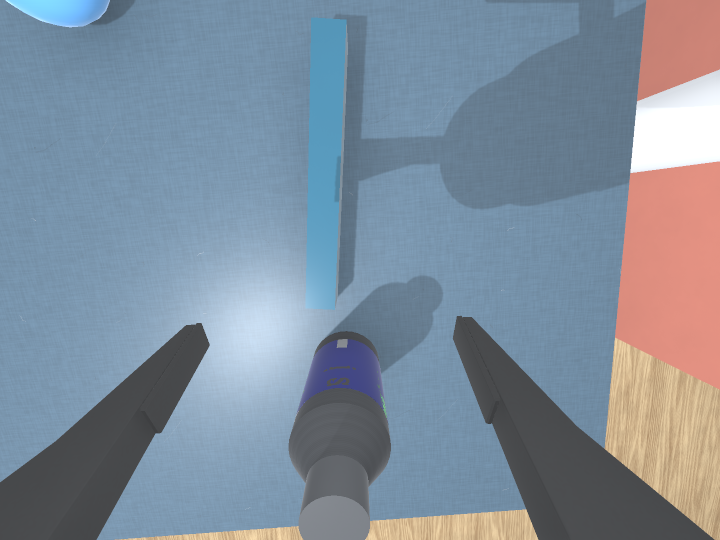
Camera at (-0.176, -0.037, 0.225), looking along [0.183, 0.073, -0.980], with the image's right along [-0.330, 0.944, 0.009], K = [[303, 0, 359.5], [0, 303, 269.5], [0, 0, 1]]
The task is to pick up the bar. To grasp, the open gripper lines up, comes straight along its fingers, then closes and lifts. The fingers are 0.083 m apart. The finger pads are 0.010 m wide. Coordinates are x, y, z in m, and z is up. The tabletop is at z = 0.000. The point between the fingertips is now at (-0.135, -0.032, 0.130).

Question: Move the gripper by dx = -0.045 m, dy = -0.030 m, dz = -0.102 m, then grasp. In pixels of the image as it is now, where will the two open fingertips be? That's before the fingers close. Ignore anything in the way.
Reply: (255, 190) and (387, 187)

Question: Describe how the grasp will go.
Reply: It's held firmly, and lifts cleanly.
